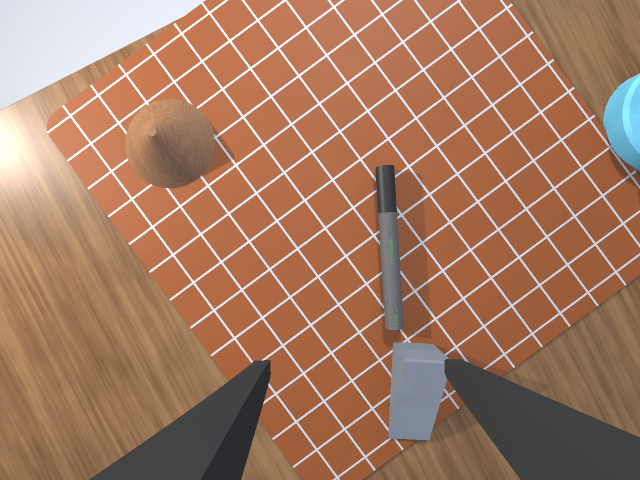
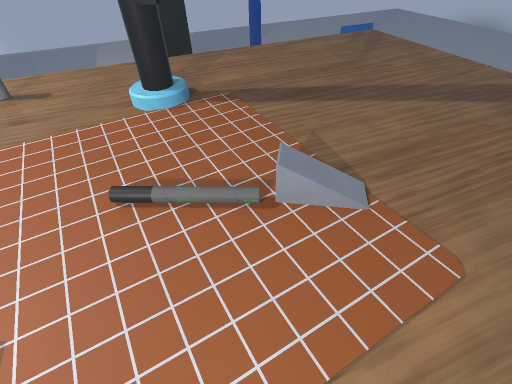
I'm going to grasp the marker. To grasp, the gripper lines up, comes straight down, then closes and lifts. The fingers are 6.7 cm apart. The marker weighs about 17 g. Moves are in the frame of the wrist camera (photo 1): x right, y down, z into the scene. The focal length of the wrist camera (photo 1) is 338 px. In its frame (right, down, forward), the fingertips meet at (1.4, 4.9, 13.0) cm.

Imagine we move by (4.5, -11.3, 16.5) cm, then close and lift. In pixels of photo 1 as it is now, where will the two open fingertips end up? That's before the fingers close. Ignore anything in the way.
(349, 167) and (425, 166)

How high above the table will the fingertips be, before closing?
0.7 cm

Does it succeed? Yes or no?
Yes

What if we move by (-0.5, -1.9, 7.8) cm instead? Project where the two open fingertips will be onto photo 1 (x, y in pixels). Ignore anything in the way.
(281, 289) and (389, 288)

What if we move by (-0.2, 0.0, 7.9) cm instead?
(285, 319) and (393, 318)

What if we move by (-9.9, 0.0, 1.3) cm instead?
(42, 356) and (200, 355)

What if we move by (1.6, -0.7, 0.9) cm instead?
(311, 342) and (474, 341)

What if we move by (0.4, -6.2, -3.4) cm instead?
(267, 195) and (503, 193)

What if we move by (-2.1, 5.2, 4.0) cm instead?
(239, 441) and (372, 440)

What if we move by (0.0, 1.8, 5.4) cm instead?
(285, 362) and (408, 361)
